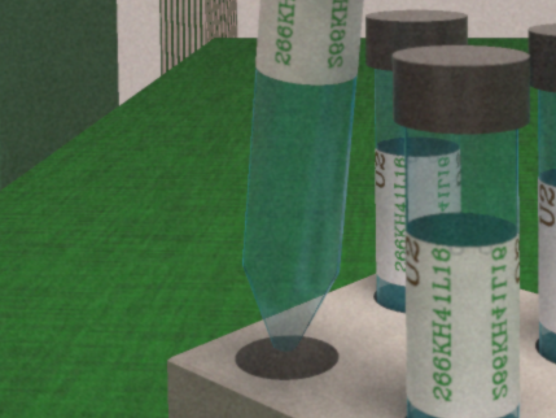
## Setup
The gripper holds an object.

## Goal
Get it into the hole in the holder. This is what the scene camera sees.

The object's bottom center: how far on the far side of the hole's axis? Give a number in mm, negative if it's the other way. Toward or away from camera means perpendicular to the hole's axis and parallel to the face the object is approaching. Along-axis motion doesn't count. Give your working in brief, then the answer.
Bottom at (284, 344), hole at (287, 356)
Gap along the axis ≈ 2.3 mm
Pushed straight in, it lands at (285, 357)
Its miss has a component of 0.5 px nearer to the camera
Scale that way ≈ 2.34 px/mm
Offset = 0.5 / 2.34 = 0.2 mm
So: -0.2

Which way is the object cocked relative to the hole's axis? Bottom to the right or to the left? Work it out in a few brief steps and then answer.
Bottom at (284, 344)
50 mm back along its center line: (305, 83)
If it were straight, that would be at (280, 72)
The difference has a component of 24.0 px to the right
At about 5.64 px/mm, that's 24.0 / 5.64 = 4.3 mm
Its back end leans asin(4.3 / 50) = 5° that way, so its bottom points to the left
So: Left

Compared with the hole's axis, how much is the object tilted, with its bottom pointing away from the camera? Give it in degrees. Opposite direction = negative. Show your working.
If it were straight, the object would be seen about 67° from end-on
It's seen about 59° from end-on
Its back end leans 67 - 59 = 8° nearer to the camera, so its bottom points further from the camera
So: +8
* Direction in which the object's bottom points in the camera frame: [-0.08, 0.98, 0.19]
